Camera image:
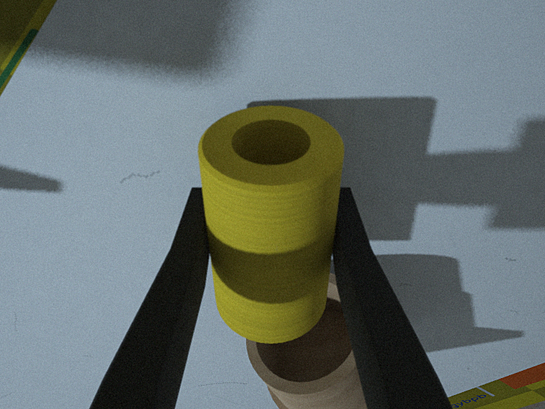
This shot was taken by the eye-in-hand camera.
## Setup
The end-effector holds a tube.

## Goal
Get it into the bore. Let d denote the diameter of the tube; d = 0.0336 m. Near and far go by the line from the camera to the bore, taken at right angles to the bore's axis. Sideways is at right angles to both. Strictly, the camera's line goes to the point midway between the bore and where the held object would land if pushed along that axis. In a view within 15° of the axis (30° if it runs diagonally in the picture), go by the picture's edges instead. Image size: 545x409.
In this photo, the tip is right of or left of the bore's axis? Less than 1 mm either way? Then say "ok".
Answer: left
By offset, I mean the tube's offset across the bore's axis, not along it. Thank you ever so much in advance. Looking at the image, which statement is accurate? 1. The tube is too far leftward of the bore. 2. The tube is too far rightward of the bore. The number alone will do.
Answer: 1
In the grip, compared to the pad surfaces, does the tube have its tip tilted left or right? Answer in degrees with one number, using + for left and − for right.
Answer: 0.0
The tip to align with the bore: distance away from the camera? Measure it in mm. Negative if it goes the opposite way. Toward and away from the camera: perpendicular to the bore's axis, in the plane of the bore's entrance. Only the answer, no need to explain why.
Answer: -5.2
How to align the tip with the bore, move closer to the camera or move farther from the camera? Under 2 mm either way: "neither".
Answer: closer
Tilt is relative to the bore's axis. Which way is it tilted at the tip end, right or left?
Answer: left
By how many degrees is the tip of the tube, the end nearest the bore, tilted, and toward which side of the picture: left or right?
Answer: 19.7° to the left
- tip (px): (271, 292)
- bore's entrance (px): (305, 326)
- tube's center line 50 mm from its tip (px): (271, 160)
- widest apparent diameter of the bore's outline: 108 px
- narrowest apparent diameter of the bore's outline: 96 px
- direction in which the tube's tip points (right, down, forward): [0.00, 0.80, 0.60]
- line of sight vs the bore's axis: 31.4 degrees
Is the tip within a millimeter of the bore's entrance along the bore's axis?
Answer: no
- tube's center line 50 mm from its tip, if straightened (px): (198, 181)
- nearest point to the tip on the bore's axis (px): (287, 298)
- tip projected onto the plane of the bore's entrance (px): (289, 320)
